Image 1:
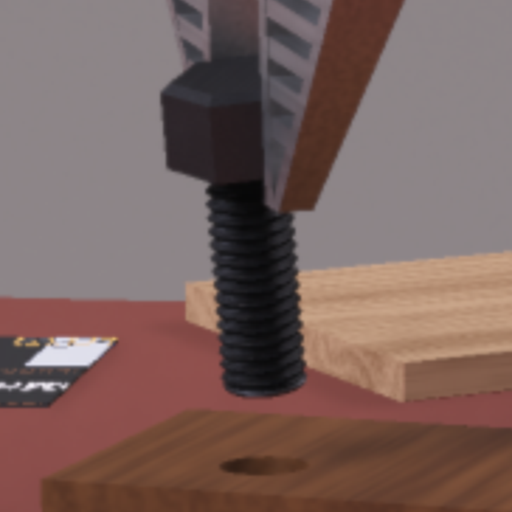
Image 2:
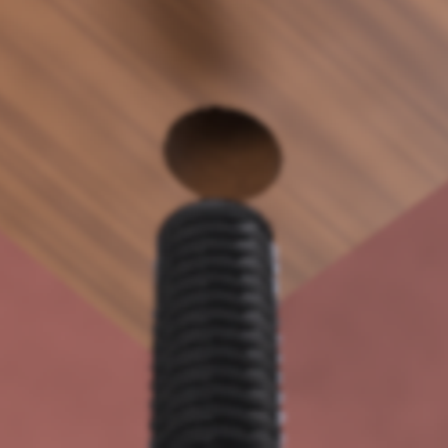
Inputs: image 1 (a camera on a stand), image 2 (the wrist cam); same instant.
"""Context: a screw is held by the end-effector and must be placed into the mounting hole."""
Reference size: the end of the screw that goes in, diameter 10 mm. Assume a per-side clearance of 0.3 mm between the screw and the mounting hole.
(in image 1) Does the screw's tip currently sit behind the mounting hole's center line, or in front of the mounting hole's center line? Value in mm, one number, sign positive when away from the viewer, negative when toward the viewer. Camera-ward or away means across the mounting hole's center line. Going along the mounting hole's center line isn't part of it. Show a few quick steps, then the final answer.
Image 1: tip at (264, 384), mounting hole at (264, 465)
Image 2: tip at (215, 236), mounting hole at (222, 154)
Let g be the gap along the axis, d the offset away from image 1's camera, and s the offset to the right in image 1
s ≈ 0.3 mm
In image 1 it looks 9.3 mm out along the axis: 0.98 g + 0.21 d = 9.3
In image 2 it looks 0.7 mm across the axis (right is positive): -0.98 d + 0.21 s = 0.7
Solving: g = 9.6 mm, d = -0.6 mm
So: -0.6

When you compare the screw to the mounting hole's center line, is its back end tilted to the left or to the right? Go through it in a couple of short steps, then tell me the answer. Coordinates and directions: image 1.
Tip at (264, 384)
30 mm back along its center line: (243, 133)
If it were straight, that would be at (260, 123)
The difference has a component of 16.6 px to the left
At about 8.88 px/mm, that's 16.6 / 8.88 = 1.9 mm
Its back end leans asin(1.9 / 30) = 4° that way, so its tip points to the right
So: Left

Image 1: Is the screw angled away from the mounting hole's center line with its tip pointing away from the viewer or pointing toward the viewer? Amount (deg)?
Away, 10 degrees

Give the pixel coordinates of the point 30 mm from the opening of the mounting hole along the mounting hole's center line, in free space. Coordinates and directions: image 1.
(259, 207)

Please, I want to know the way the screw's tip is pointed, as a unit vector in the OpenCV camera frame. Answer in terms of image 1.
[0.09, 0.90, 0.42]

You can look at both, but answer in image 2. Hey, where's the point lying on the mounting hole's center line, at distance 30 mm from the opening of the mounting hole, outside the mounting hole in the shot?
(167, 445)

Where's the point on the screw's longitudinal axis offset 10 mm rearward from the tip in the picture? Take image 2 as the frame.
(215, 344)

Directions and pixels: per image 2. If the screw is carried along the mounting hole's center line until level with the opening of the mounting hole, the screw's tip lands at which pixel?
(230, 155)

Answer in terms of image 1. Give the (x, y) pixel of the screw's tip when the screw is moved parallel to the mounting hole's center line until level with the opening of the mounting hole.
(266, 466)

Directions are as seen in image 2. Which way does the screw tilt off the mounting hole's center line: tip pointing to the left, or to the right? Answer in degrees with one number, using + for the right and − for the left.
-9

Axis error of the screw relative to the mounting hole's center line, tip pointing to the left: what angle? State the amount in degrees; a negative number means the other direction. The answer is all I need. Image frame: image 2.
9
